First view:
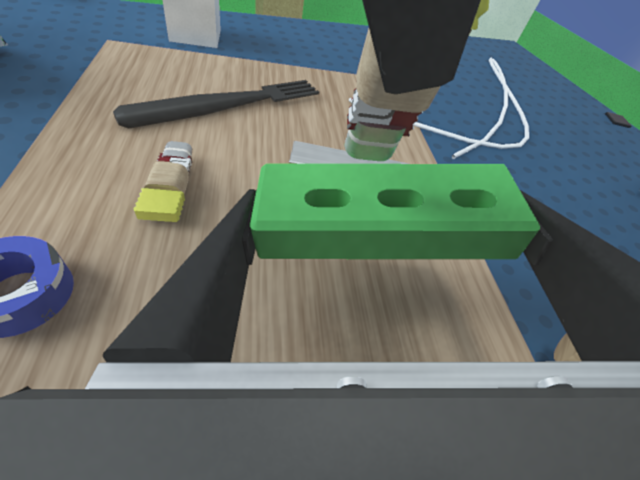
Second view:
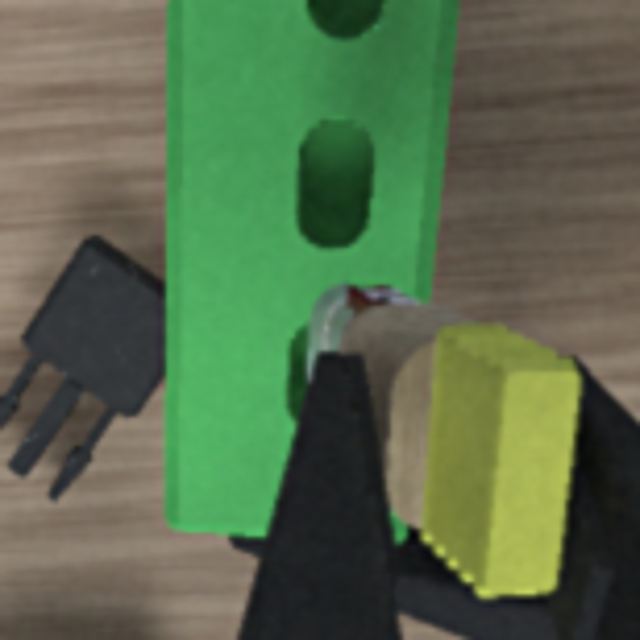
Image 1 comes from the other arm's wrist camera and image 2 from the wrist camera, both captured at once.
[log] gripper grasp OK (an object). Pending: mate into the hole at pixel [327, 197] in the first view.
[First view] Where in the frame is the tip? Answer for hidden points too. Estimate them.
(368, 149)
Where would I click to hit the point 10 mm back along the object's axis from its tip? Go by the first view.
(379, 123)
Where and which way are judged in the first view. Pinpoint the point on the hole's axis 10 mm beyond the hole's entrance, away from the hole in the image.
(328, 171)
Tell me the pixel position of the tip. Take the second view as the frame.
(340, 346)
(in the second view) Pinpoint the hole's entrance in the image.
(322, 377)
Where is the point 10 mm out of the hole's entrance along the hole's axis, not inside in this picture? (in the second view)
(318, 407)
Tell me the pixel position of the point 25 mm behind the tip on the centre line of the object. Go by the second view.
(417, 402)
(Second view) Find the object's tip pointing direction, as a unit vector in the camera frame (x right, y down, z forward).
[-0.17, -0.36, 0.92]
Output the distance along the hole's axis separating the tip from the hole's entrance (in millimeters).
19
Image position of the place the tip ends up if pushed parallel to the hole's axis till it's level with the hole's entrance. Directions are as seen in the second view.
(346, 293)
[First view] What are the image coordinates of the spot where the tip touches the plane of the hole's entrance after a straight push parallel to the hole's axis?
(361, 202)
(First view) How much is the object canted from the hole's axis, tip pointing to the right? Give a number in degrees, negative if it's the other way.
-9.0
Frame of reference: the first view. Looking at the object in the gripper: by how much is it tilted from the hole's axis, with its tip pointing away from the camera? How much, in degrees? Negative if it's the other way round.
16.6
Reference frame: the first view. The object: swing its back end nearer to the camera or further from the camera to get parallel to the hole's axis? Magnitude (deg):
16.6° further
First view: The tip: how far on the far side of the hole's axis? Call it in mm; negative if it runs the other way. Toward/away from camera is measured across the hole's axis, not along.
-1
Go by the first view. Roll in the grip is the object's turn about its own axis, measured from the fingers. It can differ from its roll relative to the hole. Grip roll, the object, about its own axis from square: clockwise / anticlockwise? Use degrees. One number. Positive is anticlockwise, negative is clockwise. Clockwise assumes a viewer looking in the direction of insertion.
-0.1
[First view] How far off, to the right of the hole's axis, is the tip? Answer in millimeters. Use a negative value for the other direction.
11
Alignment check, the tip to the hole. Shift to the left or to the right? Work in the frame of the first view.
Left
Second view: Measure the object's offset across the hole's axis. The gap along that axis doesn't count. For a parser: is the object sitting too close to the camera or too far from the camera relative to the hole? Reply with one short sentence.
It is too close to the camera.
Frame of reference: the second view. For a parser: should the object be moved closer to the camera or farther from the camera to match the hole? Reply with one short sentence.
It should be moved farther from the camera.
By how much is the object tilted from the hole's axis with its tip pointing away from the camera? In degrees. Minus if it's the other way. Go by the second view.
8.7
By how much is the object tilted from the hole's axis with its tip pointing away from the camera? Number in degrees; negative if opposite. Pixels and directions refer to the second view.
8.7
